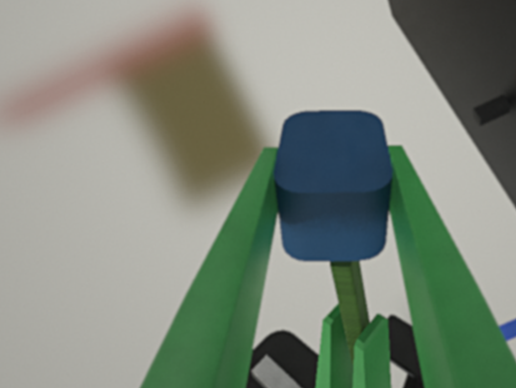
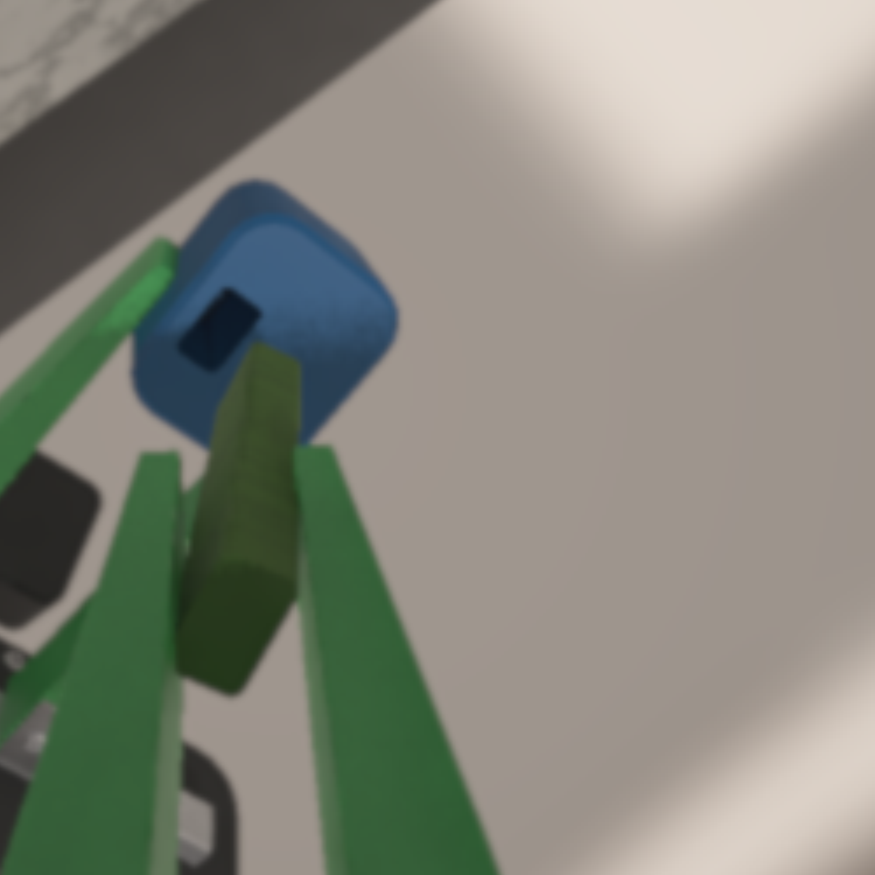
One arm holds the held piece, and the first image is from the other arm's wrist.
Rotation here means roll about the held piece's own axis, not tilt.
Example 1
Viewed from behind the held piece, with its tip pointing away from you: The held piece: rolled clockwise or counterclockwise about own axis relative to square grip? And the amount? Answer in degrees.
28.0 degrees clockwise
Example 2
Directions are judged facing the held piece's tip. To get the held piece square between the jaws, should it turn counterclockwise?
no
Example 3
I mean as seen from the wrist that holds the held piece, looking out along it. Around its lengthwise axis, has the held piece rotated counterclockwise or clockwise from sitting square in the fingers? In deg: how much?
28.0 degrees clockwise
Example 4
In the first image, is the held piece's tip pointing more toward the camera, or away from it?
toward
